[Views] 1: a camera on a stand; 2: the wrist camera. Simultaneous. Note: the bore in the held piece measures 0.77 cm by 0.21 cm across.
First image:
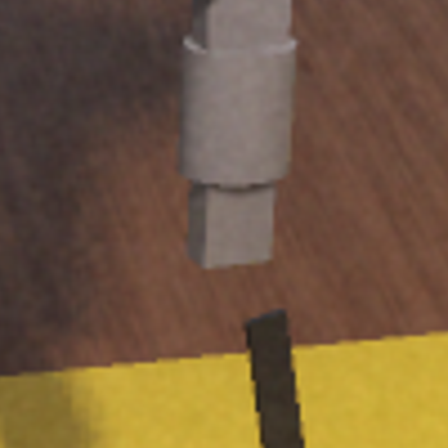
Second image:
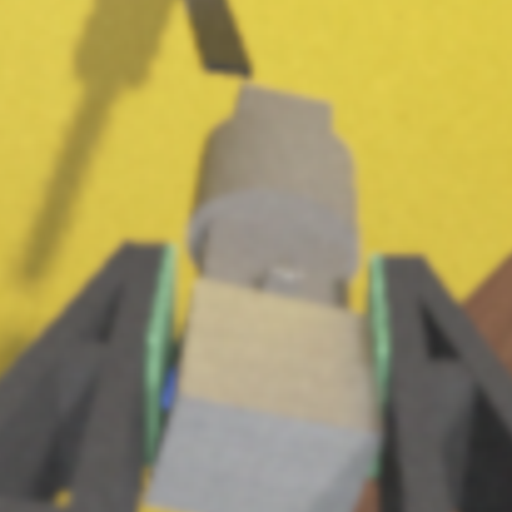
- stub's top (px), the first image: [265, 316]
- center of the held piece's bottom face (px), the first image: [228, 259]
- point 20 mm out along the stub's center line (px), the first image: [250, 208]
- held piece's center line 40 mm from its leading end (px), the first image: [240, 27]
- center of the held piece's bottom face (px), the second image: [280, 113]
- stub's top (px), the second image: [228, 71]
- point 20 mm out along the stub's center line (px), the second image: [249, 135]
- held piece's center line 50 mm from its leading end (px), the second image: [270, 310]
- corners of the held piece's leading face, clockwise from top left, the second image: [240, 79], [332, 101], [319, 145], [228, 124]
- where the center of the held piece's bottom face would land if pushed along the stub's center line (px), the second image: [265, 75]
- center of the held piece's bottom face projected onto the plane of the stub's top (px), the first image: [238, 326]
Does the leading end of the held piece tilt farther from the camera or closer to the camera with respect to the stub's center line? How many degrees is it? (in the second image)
farther, 6°
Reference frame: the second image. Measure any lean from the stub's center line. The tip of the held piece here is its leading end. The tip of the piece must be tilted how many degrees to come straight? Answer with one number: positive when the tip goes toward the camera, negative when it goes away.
+6°
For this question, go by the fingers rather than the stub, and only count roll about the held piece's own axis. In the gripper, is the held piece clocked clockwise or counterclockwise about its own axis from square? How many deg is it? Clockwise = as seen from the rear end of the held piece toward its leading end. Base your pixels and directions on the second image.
clockwise, 12°
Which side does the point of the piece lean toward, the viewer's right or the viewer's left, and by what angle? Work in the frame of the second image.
The viewer's right, 10°
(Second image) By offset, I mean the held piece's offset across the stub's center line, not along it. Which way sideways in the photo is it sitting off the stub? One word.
right
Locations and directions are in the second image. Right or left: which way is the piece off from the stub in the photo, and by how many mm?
Right, 5 mm
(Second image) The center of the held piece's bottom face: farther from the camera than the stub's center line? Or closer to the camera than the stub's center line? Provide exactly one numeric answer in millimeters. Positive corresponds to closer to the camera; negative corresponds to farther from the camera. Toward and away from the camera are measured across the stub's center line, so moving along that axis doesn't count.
-3
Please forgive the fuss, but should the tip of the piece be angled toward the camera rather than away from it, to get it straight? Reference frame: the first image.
No
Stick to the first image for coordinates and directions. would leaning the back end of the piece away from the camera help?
no
